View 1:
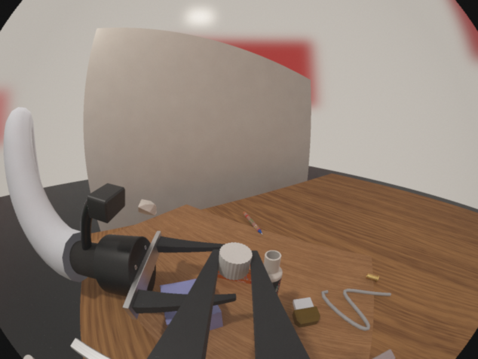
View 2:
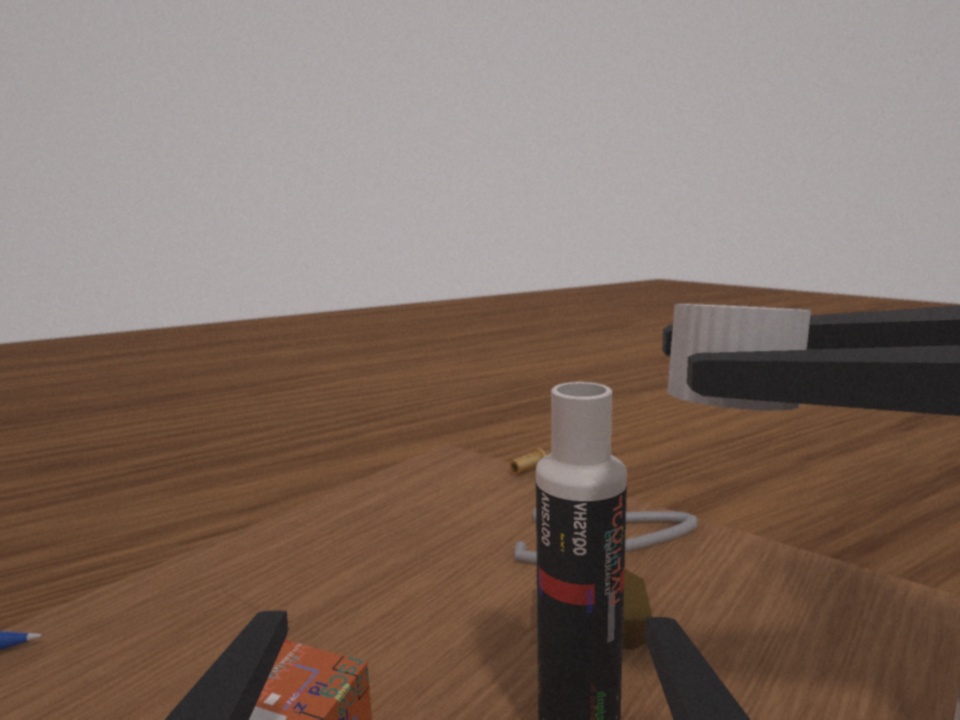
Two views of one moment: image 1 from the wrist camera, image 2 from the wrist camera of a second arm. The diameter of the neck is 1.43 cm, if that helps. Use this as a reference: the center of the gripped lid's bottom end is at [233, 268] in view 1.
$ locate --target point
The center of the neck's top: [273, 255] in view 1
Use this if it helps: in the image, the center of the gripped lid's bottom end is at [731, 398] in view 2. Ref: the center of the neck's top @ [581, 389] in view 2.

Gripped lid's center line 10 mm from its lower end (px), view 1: [234, 258]
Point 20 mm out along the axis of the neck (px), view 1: [275, 235]
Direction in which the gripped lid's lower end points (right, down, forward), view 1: [-0.12, 0.94, 0.31]
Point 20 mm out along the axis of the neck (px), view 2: [582, 306]
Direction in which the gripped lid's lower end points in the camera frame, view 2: [-0.04, 0.99, 0.12]
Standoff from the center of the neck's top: 8.0 mm
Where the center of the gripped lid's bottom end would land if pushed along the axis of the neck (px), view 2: [728, 441]
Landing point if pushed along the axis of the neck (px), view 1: [233, 276]
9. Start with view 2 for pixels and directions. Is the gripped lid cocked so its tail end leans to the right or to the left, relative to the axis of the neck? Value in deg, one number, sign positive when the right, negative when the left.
2
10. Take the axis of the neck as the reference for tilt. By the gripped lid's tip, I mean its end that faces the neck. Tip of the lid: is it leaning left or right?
Left.
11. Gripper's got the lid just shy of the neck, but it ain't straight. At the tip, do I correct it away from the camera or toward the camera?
Away
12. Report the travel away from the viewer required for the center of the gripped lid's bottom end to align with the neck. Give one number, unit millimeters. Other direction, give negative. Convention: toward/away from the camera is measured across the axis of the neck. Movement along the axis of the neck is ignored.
29.3
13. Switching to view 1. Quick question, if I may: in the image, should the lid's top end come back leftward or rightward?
It should come back 7° leftward.
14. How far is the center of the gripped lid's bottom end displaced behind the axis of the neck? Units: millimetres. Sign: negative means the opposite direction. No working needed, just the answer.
-28.9
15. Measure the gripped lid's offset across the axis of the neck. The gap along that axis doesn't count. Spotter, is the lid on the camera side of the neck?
Yes
